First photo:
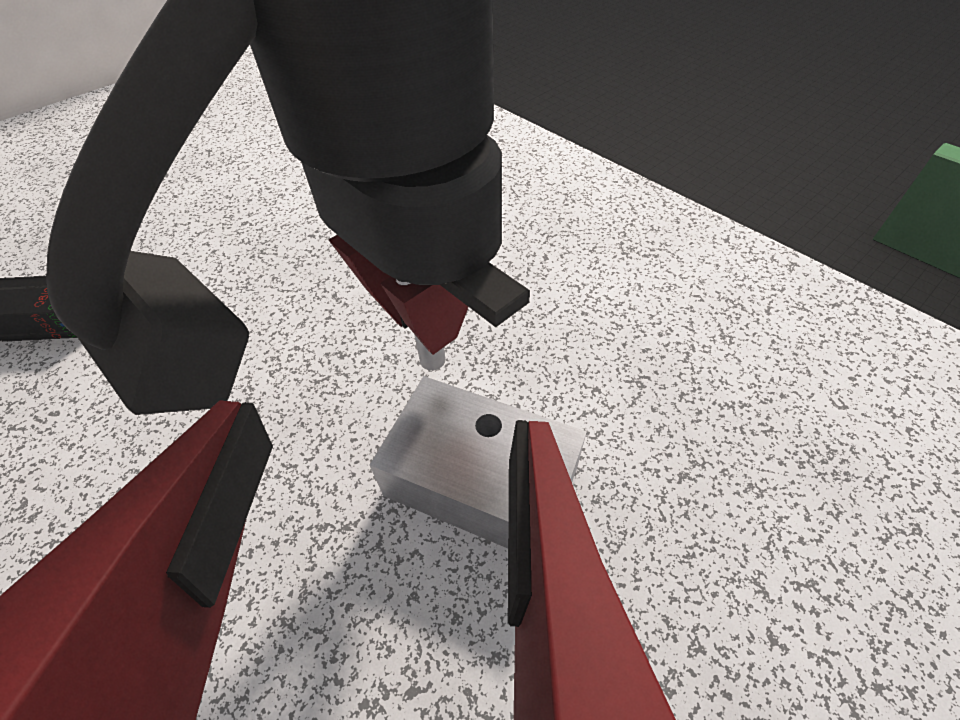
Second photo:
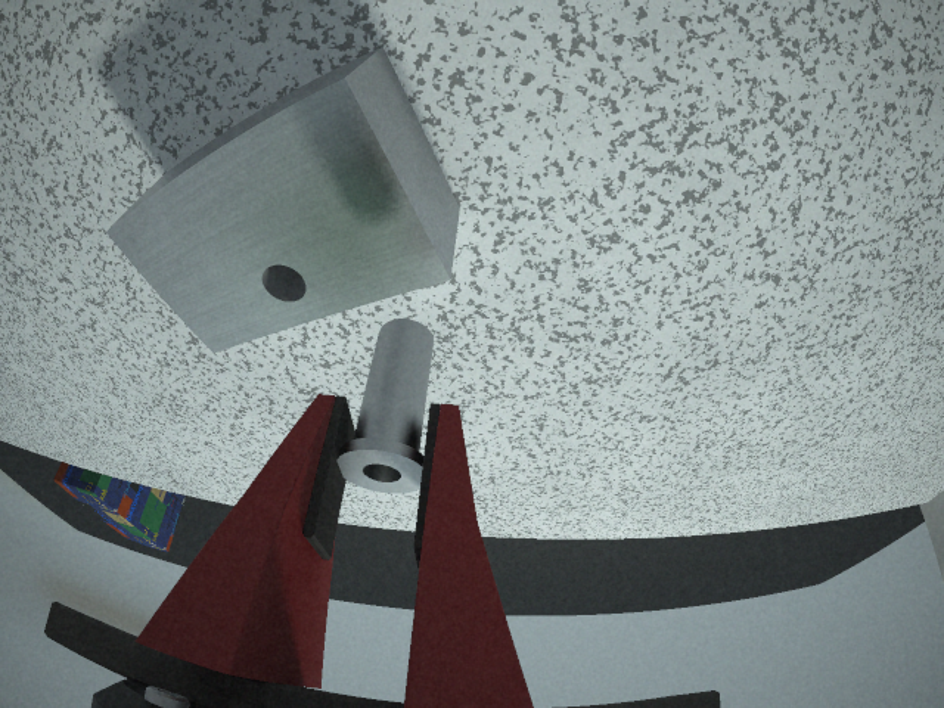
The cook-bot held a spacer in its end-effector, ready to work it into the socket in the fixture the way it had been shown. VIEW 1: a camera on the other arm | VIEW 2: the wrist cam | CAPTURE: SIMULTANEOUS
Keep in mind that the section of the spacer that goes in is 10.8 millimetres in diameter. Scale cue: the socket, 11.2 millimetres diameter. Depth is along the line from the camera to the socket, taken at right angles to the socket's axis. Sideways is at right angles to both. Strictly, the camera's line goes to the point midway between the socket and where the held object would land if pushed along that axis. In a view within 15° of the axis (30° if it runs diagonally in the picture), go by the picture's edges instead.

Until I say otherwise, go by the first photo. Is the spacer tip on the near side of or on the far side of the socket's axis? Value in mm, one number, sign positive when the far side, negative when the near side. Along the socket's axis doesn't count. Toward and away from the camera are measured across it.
25
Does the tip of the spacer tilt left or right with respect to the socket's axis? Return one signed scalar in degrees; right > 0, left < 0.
0
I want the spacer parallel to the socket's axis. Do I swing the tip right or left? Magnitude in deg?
0 degrees
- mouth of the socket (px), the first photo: [488, 425]
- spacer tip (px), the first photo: [432, 360]
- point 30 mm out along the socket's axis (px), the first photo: [487, 384]
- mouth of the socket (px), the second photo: [283, 283]
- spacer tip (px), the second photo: [406, 339]
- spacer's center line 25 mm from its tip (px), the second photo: [385, 451]
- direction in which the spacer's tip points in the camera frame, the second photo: [0.04, -0.74, 0.67]
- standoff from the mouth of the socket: 17 mm
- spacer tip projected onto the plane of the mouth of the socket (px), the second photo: [417, 284]
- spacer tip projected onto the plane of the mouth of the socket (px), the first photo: [436, 383]
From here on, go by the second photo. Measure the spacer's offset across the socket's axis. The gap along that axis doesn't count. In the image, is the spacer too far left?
No
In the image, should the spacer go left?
Yes
